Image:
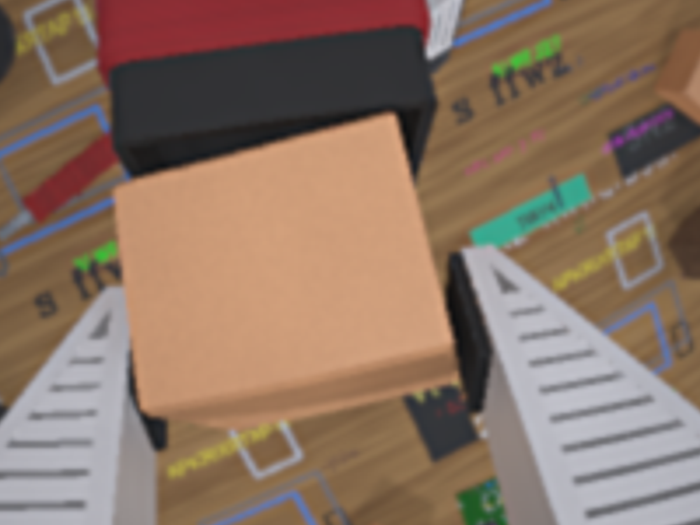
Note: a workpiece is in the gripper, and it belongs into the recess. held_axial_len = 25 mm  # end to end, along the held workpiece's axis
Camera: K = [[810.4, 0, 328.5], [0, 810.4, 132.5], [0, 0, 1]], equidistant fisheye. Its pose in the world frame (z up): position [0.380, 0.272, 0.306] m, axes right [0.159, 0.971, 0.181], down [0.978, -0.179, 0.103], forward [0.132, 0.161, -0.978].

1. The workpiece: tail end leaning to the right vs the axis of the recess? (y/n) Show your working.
Leading end at (282, 195)
20 mm back along its center line: (313, 355)
If it were straight, that would be at (305, 357)
The difference has a component of 8.8 px to the right
At about 8.81 px/mm, that's 8.8 / 8.81 = 1.0 mm
Its tail end leans asin(1.0 / 20) = 3° that way, so its leading end points to the left
=> yes
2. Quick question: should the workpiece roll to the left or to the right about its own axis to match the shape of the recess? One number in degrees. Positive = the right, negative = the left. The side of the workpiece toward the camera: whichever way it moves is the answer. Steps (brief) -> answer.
Across its leading end, its midline runs from (168, 223) to (400, 164)
Matched to the recess, that would run from (162, 216) to (401, 172)
So it's rolled about 10° to the left
=> 10
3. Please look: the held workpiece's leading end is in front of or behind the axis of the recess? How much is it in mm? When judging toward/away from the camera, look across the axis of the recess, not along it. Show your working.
Leading end at (282, 195), recess at (282, 180)
Gap along the axis ≈ 3.8 mm
Pushed straight in, it lands at (278, 166)
Its miss has a component of 15.0 px toward the viewer
Scale that way ≈ 2.91 px/mm
Offset = 15.0 / 2.91 = 5.2 mm
=> in front, 5.2 mm
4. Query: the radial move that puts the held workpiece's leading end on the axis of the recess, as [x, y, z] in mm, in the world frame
[2.7, 0.6, -4.4]
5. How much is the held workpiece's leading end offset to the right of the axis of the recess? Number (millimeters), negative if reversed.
-0.3
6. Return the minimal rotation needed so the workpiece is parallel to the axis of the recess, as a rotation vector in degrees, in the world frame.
[2, 2, -2]
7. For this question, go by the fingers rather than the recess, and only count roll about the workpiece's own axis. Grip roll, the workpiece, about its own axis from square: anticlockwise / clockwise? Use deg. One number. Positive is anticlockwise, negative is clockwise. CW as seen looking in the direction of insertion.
11
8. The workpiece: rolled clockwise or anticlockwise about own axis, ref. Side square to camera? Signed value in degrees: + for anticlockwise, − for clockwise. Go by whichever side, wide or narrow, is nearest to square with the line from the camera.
9
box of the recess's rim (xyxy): [127, 107, 422, 235]
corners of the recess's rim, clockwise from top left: (127, 147), (422, 107), (397, 205), (177, 235)
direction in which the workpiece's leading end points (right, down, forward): [-0.20, -0.88, 0.42]
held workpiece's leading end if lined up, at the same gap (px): (286, 208)
